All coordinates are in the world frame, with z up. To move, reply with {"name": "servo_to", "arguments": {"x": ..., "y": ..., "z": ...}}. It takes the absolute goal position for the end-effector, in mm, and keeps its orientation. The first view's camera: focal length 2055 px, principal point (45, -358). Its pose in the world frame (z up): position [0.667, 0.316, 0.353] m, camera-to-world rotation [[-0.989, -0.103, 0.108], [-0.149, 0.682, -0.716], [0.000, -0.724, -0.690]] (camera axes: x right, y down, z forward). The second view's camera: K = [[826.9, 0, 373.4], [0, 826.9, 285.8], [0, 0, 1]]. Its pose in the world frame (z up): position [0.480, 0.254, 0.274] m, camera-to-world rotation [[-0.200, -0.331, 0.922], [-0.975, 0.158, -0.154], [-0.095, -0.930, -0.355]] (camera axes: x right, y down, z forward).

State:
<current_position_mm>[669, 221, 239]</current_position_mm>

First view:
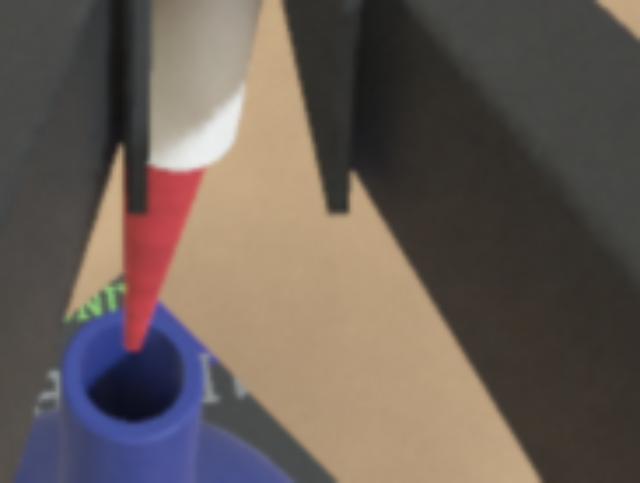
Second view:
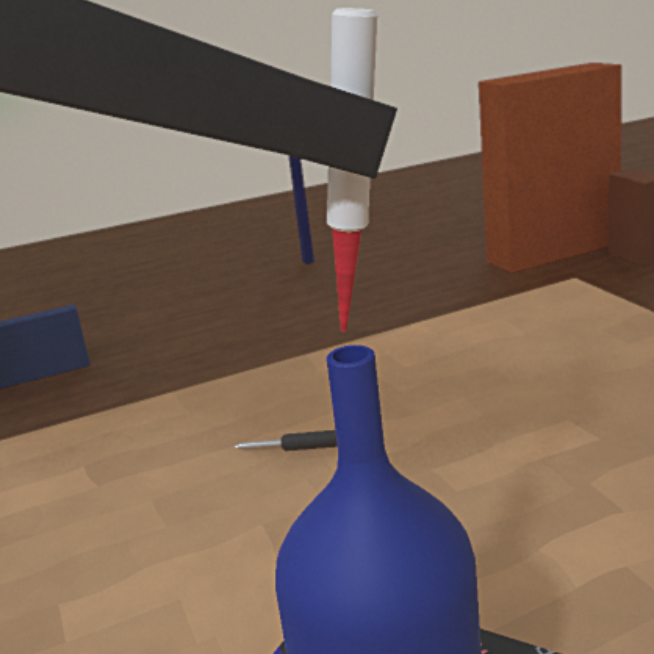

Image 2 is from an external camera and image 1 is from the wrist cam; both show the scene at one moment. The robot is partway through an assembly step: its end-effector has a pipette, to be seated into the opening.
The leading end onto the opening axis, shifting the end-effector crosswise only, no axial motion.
{"name": "servo_to", "arguments": {"x": 669, "y": 220, "z": 239}}
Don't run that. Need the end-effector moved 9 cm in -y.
{"name": "servo_to", "arguments": {"x": 669, "y": 131, "z": 239}}
